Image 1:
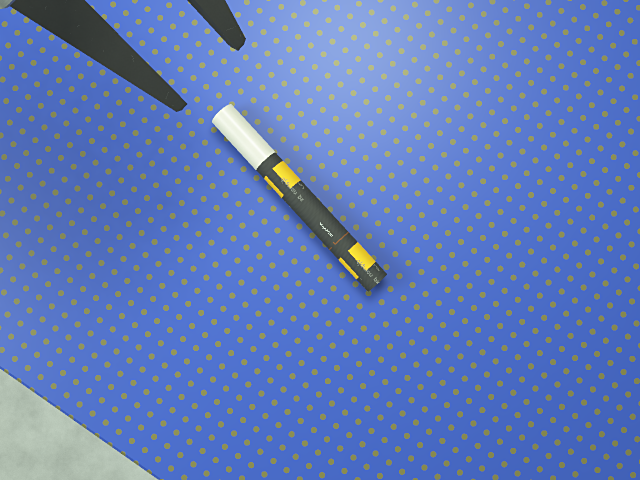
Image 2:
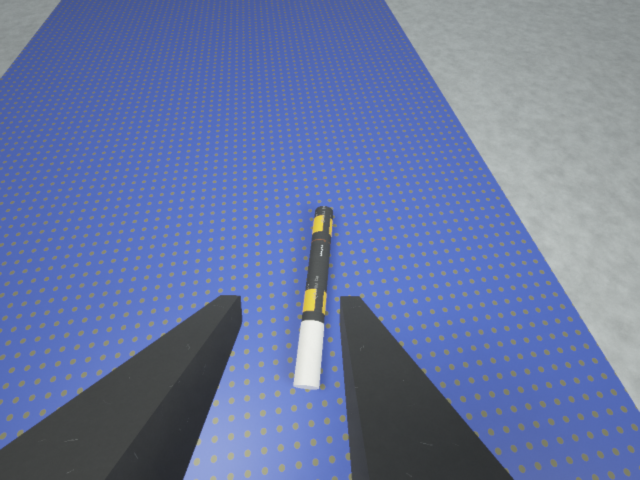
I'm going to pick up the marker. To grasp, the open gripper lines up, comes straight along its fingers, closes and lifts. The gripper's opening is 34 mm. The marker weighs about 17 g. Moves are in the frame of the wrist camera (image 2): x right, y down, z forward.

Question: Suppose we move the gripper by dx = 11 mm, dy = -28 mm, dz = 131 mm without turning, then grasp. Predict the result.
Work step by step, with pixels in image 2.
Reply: Open fingertips: (298, 234) and (342, 234)
Their height above the table: 24 mm
Way in: clear.
Between the pads: nothing. They close 5 mm to the side of it.
Answer: The fingers miss it, and close on air.

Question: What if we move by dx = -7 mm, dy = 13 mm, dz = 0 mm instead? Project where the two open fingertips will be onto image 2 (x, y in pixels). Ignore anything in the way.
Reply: (221, 344) and (319, 344)

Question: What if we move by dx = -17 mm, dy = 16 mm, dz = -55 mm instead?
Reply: (63, 472) and (262, 474)
